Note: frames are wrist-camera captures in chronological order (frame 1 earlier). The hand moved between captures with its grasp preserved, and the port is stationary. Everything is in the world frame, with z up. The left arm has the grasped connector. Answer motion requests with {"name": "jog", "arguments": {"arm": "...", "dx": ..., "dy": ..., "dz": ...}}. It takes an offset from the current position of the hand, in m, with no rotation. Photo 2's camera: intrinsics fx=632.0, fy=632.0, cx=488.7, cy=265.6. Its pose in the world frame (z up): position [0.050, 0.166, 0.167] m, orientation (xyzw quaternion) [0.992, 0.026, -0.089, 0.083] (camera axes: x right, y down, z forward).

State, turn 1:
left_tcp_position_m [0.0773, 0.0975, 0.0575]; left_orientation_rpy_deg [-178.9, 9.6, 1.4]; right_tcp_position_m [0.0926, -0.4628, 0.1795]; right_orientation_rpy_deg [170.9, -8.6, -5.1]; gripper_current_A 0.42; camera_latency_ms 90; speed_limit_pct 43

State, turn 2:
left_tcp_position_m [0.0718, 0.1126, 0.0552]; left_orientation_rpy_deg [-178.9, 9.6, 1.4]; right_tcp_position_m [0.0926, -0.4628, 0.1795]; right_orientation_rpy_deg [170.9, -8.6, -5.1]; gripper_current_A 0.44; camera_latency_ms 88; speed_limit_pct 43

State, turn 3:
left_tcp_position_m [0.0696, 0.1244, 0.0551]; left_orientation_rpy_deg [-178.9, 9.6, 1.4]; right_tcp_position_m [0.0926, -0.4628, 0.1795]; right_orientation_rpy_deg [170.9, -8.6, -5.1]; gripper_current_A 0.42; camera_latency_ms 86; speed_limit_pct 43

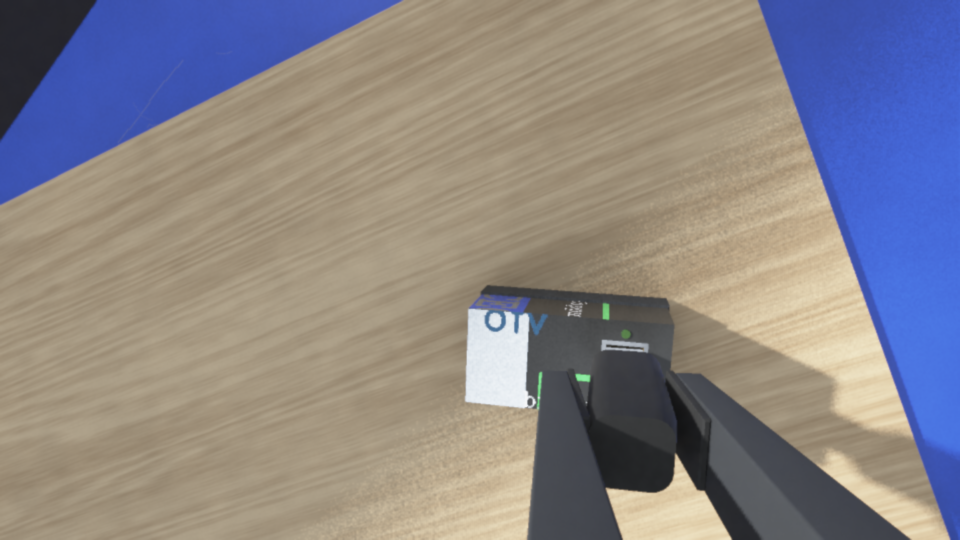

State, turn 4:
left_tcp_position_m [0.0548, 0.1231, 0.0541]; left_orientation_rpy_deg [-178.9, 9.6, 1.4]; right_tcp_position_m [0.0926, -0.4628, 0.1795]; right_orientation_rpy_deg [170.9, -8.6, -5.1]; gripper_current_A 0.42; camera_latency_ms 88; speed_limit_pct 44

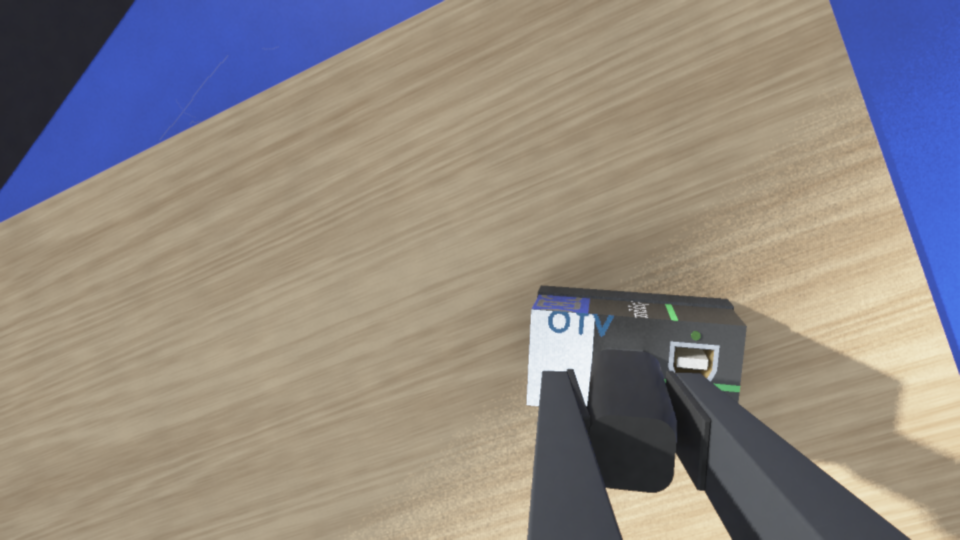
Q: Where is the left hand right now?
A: [0.0548, 0.1231, 0.0541]
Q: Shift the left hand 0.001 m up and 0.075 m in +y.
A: {"name": "jog", "arguments": {"arm": "left", "dx": 0.0000, "dy": 0.0750, "dz": 0.0010}}
